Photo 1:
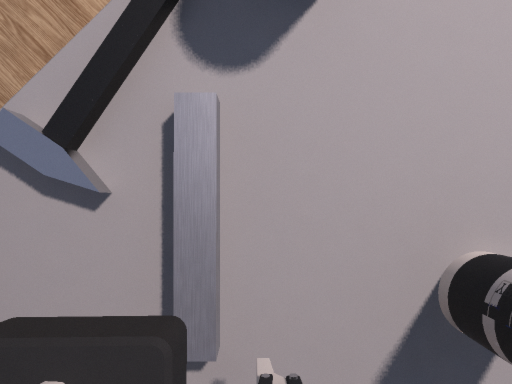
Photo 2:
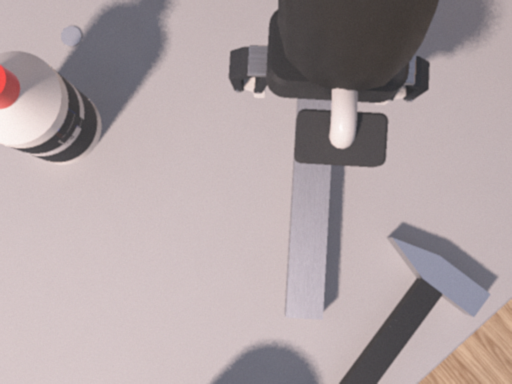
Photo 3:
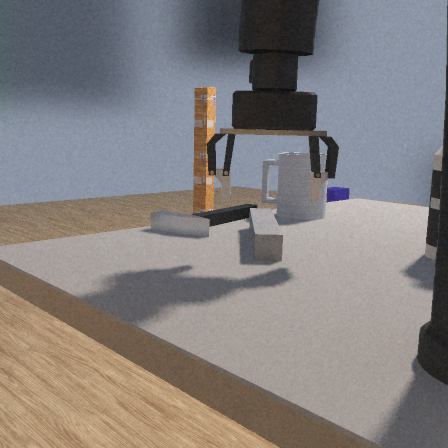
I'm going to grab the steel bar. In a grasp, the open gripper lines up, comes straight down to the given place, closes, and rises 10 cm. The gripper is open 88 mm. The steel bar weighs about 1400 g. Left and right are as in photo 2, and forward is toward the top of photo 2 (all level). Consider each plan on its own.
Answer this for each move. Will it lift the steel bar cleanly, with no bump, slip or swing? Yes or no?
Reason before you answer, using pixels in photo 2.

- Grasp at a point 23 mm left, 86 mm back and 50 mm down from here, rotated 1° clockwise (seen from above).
Open fingertips: [238, 197] and [339, 205]
Their height above the table: 16 mm
Way in: clear.
The fingers overlap it by 14 mm from their tips.
Width at the pads: 30 mm
Once gripped, the pads press on it head-on.
Weight: about 1400 g
Center of mass: [309, 204], 1 mm horizontally from the middle of where it's gripped
The pads can hold that.
Answer: Yes

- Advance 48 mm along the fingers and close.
Open fingertips: [264, 100] and [365, 106]
Their height above the table: 18 mm
Way in: clear.
The fingers overlap it by 12 mm from their tips.
Width at the pads: 30 mm
Once gripped, the pads press on it head-on.
Weight: about 1400 g
Center of mass: [309, 204], 90 mm horizontally from the middle of where it's gripped
That's more twist than the pads can resist.
Answer: No

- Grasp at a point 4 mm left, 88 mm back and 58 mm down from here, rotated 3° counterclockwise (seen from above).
Open fingertips: [259, 204] and [359, 204]
Their height above the table: 7 mm
Way in: clear.
The fingers overlap it by 22 mm from their tips.
Width at the pads: 31 mm
Once gripped, the pads press on it head-on.
Weight: about 1400 g
Center of mass: [309, 204], 0 mm horizontally from the middle of where it's gripped
The pads can hold that.
Answer: Yes

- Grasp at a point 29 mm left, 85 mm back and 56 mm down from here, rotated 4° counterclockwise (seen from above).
Open fingertips: [231, 200] and [332, 200]
Their height above the table: 10 mm
Way in: clear.
The fingers overlap it by 20 mm from their tips.
Width at the pads: 31 mm
Once gripped, the pads press on it head-on.
Weight: about 1400 g
Center of mass: [309, 204], 4 mm horizontally from the middle of where it's gripped
The pads can hold that.
Answer: Yes

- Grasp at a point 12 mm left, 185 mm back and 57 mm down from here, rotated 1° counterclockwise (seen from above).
Open fingertips: [251, 313] and [352, 318]
Their height above the table: 9 mm
Way in: clear.
The fingers overlap it by 21 mm from their tips.
Width at the pads: 30 mm
Once gripped, the pads press on it head-on.
Weight: about 1400 g
Center of mass: [309, 204], 95 mm horizontally from the middle of where it's gripped
That's more twist than the pads can resist.
Answer: No

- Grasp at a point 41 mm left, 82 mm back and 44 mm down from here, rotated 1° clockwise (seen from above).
Open fingertips: [217, 192] and [319, 201]
Their height above the table: 21 mm
Way in: a finger hits the steel bar at [322, 190].
Answer: No
